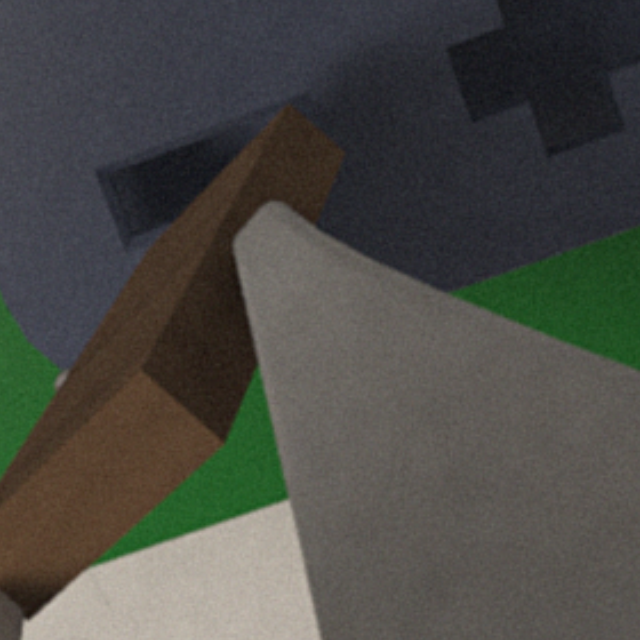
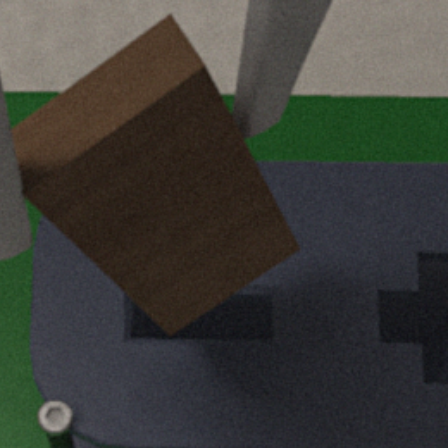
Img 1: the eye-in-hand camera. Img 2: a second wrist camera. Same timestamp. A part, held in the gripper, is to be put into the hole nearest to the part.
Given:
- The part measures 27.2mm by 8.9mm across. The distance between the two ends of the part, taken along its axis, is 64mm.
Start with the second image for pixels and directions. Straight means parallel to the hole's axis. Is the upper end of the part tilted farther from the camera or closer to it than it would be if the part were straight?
closer
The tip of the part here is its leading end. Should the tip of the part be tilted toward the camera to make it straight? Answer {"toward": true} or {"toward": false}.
{"toward": true}
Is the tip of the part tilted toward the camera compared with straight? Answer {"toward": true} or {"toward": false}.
{"toward": false}
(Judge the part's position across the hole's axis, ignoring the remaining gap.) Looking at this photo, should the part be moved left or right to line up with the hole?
It should be moved left.
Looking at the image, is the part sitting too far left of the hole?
No
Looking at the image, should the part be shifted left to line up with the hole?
Yes
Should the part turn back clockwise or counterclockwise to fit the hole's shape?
clockwise
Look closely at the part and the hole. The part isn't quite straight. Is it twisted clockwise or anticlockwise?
anticlockwise
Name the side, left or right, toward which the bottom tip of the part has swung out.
right
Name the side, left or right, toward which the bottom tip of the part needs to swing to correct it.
left
